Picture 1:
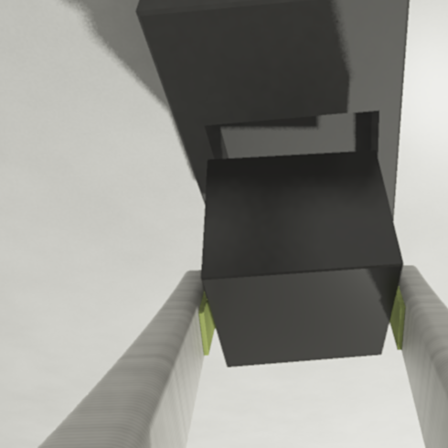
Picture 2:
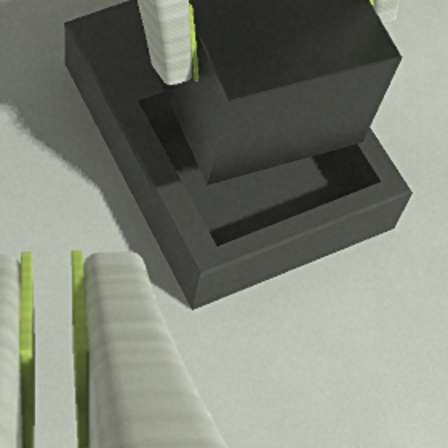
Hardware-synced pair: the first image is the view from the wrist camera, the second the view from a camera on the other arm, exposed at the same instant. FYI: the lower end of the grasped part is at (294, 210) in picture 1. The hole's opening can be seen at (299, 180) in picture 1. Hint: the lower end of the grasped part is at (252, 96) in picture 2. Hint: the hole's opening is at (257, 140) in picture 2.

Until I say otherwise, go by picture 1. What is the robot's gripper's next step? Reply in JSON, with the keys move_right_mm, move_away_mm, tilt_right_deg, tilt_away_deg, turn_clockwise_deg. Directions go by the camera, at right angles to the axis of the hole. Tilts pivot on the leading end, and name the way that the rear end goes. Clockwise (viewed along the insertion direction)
{"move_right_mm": 1.8, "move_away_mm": 3.9, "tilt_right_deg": -3, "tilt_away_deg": 0, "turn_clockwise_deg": -5}
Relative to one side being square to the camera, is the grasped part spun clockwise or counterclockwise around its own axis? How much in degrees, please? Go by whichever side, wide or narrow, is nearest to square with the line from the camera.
Clockwise, 2 deg
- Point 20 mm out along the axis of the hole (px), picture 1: (301, 233)
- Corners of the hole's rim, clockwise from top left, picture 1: (204, 125), (379, 110), (376, 223), (237, 235)
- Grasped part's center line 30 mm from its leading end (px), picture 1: (303, 307)
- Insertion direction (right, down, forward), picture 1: [-0.05, -0.78, 0.62]
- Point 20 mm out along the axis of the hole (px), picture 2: (268, 96)
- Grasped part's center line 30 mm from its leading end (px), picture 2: (276, 18)
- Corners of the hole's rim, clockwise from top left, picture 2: (137, 101), (293, 44), (381, 181), (217, 246)
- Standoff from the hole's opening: 15.0 mm
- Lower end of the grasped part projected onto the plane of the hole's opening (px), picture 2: (244, 130)
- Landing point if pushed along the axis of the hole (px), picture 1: (293, 170)
